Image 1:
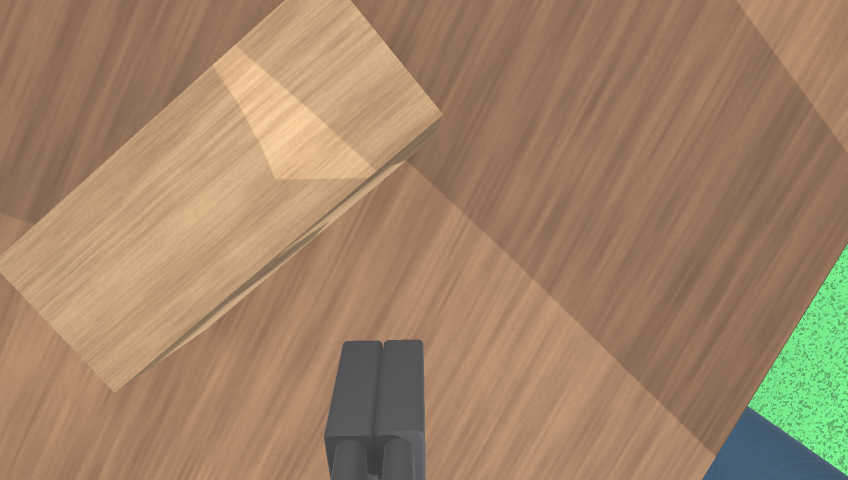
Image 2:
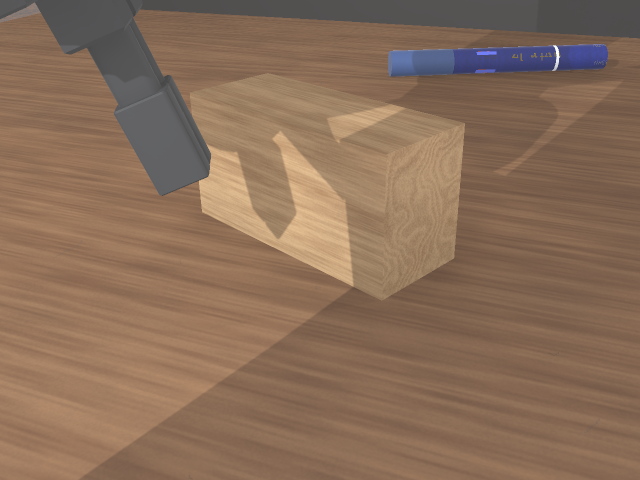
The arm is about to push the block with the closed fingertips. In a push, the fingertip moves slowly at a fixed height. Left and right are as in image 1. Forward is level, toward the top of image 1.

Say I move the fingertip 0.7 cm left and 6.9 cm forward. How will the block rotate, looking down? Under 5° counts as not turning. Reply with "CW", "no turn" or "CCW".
CCW

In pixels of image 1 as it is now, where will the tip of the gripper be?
(349, 61)

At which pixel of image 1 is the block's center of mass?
(252, 188)
